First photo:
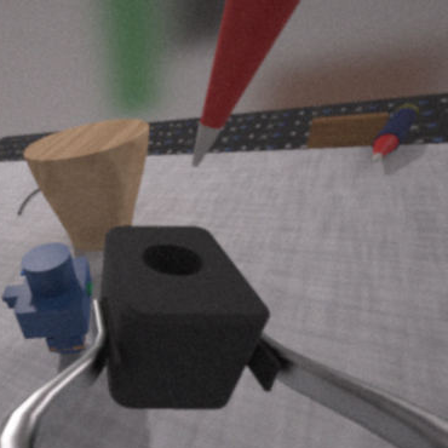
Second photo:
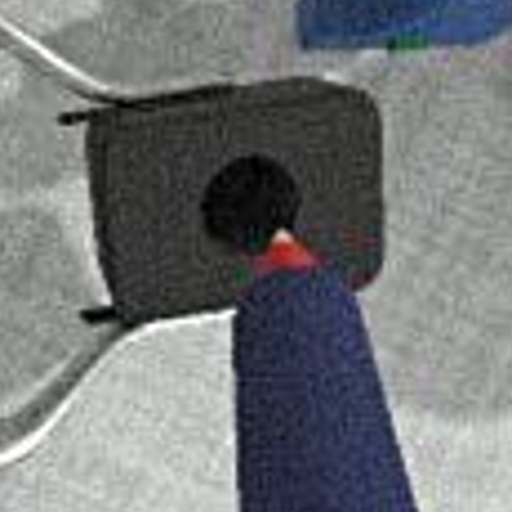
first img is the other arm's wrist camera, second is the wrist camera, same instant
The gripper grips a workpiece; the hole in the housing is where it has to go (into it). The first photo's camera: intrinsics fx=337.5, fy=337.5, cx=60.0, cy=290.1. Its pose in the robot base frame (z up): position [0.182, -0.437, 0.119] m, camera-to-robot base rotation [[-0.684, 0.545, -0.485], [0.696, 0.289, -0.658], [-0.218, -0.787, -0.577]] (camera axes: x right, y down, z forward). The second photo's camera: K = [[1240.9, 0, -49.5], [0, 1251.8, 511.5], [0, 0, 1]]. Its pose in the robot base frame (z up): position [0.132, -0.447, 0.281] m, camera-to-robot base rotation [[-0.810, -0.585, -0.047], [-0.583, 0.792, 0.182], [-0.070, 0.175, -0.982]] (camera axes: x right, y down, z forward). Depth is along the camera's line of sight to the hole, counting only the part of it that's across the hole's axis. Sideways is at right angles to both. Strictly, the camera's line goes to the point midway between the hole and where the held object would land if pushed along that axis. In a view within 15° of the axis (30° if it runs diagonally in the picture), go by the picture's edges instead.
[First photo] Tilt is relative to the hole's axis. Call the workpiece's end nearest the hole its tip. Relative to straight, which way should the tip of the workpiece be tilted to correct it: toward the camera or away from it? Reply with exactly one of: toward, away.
toward

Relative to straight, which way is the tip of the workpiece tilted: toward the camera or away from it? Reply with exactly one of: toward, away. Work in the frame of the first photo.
away

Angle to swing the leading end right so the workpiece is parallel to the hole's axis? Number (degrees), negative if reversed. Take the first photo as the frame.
9.0

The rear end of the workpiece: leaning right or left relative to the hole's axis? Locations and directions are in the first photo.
right

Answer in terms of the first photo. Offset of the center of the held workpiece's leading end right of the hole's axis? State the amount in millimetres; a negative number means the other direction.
0.3

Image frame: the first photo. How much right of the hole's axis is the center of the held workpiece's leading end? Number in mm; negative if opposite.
0.3
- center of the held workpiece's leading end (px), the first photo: (194, 165)
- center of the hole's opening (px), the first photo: (172, 258)
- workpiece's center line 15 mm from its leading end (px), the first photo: (224, 91)
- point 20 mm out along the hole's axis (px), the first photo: (188, 185)
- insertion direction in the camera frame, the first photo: [0.00, 0.81, 0.59]
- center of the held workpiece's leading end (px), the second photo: (281, 236)
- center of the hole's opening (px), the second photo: (250, 207)
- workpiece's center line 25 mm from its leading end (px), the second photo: (291, 295)
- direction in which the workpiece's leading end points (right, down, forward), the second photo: [0.18, -0.49, 0.85]
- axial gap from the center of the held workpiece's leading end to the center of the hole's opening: 24.6 mm
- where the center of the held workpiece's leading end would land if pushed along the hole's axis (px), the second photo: (250, 209)
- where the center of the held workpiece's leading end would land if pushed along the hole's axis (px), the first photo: (173, 258)
